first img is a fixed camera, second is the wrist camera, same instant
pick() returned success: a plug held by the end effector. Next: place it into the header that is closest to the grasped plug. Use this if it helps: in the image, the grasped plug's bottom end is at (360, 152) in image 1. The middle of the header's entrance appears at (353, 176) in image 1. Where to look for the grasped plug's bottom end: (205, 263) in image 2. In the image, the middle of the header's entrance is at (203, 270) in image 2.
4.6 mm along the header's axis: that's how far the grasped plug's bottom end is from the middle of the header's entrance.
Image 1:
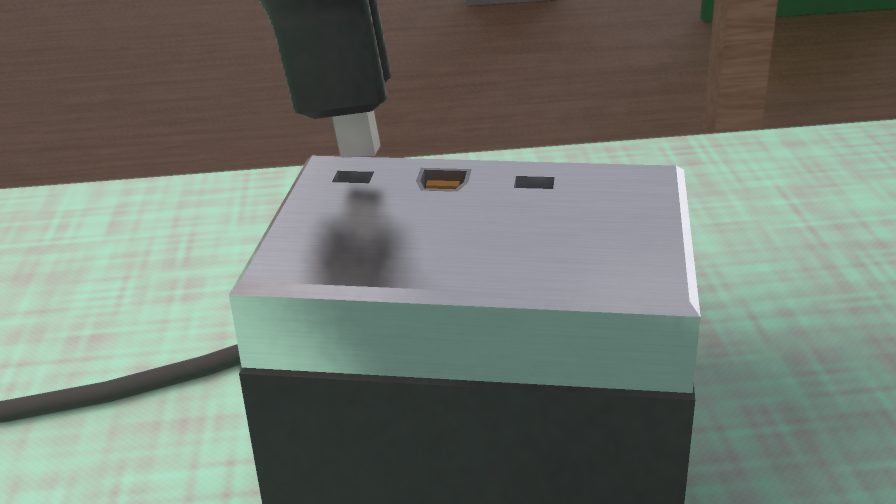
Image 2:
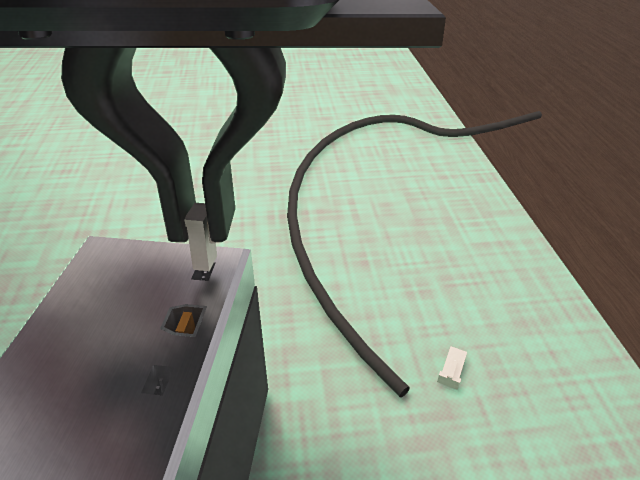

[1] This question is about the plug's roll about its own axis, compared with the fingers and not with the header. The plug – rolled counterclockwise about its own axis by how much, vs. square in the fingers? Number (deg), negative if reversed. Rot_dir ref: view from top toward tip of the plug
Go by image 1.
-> -8
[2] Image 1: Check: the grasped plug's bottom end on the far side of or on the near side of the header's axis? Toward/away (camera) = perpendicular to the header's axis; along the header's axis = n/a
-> Far side
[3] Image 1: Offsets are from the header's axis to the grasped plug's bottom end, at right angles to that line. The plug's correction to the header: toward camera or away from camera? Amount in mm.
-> Toward camera, 1.2 mm.
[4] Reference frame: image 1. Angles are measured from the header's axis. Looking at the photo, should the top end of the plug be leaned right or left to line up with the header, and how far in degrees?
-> Right, 6°
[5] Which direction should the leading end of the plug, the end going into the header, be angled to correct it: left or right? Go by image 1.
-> left
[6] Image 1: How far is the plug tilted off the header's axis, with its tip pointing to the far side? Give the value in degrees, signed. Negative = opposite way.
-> -2
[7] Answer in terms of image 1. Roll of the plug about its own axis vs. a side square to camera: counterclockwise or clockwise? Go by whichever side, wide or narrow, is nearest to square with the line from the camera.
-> Clockwise
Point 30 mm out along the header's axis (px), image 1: (338, 30)
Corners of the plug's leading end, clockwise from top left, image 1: (346, 148), (380, 146), (375, 156), (341, 158)
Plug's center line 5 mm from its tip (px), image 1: (356, 129)
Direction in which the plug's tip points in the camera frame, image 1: [0.14, 0.86, 0.49]
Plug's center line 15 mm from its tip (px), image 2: (199, 216)
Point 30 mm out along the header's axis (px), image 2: (185, 181)
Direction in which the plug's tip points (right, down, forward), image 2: [-0.03, 0.82, 0.57]
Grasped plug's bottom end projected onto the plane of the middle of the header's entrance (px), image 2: (207, 275)
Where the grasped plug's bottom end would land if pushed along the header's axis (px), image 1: (362, 173)
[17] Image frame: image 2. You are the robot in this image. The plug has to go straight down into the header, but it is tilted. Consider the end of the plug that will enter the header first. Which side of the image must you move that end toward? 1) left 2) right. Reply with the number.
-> 2
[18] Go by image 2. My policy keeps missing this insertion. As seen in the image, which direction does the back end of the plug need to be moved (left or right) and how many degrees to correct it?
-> Left, 3 degrees
